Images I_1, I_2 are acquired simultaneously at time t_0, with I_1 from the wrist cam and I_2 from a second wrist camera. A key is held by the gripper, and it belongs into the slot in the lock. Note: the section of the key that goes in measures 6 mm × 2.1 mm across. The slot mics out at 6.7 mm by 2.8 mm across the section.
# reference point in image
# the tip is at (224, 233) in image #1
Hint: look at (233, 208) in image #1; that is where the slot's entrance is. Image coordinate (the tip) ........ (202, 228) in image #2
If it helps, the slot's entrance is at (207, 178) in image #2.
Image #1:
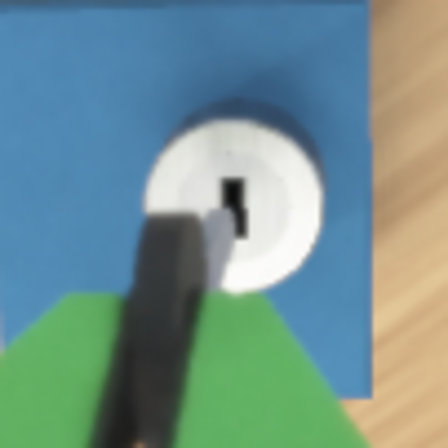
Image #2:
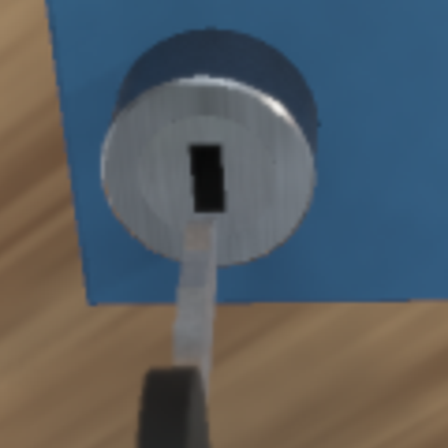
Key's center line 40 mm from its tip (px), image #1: (160, 364)
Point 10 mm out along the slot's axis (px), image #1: (226, 237)
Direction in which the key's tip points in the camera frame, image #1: [0.03, -0.20, 0.98]
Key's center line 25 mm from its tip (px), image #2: (185, 428)
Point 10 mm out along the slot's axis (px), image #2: (197, 236)
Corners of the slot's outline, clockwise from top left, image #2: (188, 143), (221, 142), (226, 211), (194, 212)
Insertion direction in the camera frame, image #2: [0.00, -0.58, 0.82]
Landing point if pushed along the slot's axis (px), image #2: (211, 177)
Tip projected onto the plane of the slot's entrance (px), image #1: (230, 208)
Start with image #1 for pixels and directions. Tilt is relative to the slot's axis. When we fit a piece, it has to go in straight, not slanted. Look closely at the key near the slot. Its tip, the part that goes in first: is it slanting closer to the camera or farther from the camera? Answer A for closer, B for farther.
B
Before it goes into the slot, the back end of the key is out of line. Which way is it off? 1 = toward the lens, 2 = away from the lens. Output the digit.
1
